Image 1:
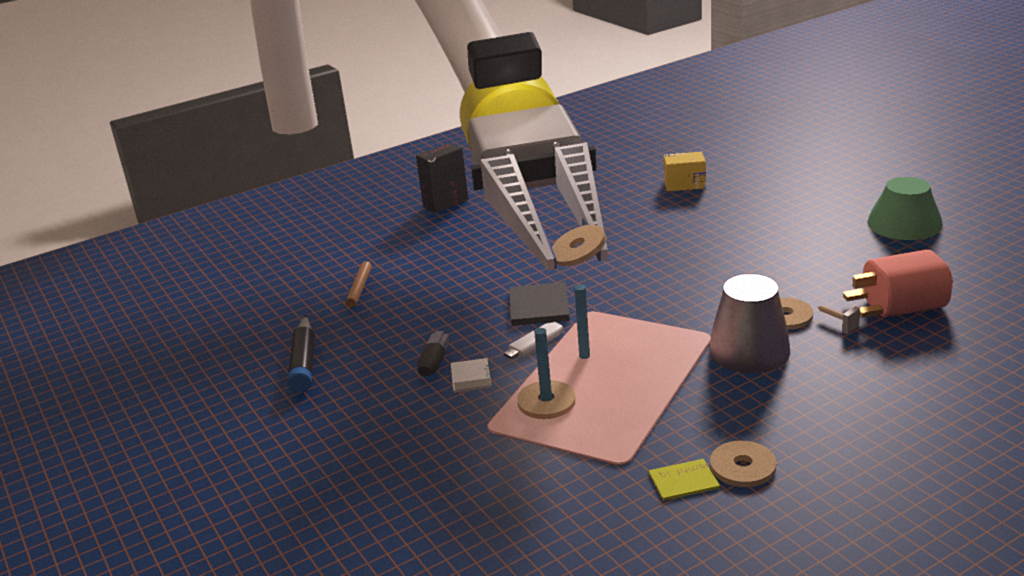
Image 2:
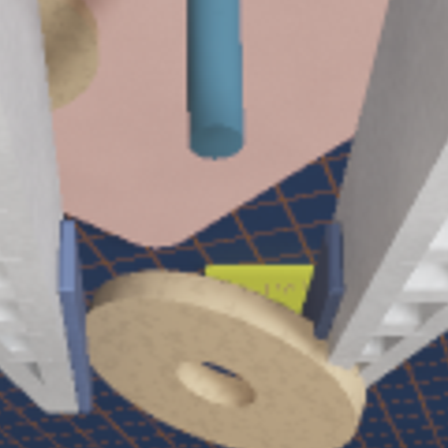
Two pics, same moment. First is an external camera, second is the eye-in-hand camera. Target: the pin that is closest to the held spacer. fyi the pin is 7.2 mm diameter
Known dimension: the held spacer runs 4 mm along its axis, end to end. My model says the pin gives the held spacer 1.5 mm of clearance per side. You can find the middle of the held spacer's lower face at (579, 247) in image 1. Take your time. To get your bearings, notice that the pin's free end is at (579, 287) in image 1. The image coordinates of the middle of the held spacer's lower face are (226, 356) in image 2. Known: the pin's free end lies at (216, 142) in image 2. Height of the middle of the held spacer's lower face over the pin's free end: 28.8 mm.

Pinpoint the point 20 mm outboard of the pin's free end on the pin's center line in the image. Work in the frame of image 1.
(577, 259)
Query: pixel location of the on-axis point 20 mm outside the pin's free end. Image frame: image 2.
(219, 282)
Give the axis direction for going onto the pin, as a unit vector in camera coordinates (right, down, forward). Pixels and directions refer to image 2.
[-0.01, -0.95, 0.32]
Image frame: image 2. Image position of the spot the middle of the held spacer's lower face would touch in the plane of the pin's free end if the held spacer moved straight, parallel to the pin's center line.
(222, 154)
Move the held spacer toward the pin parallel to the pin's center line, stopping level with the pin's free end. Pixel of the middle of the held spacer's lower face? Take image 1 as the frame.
(582, 288)
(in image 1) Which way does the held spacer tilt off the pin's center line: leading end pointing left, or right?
Right
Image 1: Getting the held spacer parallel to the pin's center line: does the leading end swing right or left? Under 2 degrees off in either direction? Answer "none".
Left
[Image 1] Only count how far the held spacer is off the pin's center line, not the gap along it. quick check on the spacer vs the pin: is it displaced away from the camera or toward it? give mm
toward the camera, 2 mm
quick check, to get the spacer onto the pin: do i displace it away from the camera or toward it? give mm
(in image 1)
away from the camera, 2 mm
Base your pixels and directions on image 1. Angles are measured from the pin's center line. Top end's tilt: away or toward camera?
toward
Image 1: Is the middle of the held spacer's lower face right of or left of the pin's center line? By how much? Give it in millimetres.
1 mm right
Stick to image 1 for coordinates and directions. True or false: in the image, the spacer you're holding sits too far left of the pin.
False
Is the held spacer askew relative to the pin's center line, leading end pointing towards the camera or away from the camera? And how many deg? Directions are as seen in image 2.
2 degrees away
